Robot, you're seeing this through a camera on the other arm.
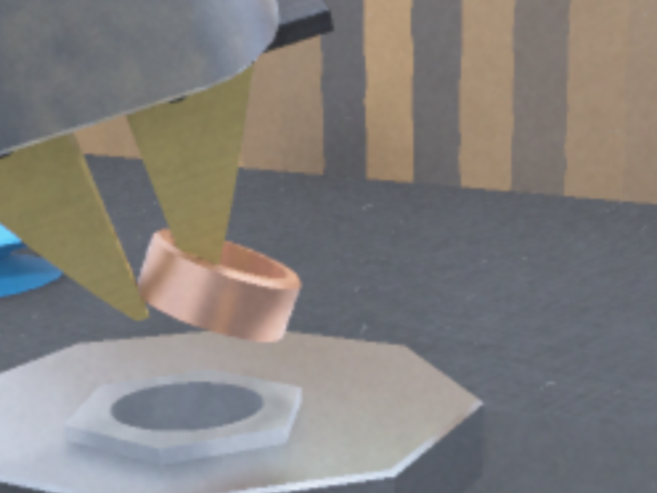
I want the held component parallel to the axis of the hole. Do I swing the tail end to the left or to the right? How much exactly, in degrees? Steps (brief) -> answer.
Leading end at [210, 310]
10 mm back along its center line: [223, 272]
If it were straight, that would be at [208, 270]
The difference has a component of 14.8 px to the right
At about 4.2 px/mm, that's 14.8 / 4.2 = 3.5 mm
Its tail end leans asin(3.5 / 10) = 20° that way, so its leading end points to the left
Answer: left, 20°

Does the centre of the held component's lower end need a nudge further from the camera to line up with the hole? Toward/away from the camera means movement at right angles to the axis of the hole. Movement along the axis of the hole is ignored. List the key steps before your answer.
Leading end at [210, 310], hole at [187, 405]
Gap along the axis ≈ 24.7 mm
Pushed straight in, it lands at [214, 408]
Its miss has a component of 4.4 px nearer to the camera
Scale that way ≈ 1.28 px/mm
Offset = 4.4 / 1.28 = 3.4 mm
Answer: yes

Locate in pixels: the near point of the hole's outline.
[187, 430]

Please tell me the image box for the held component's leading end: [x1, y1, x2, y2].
[136, 281, 282, 341]
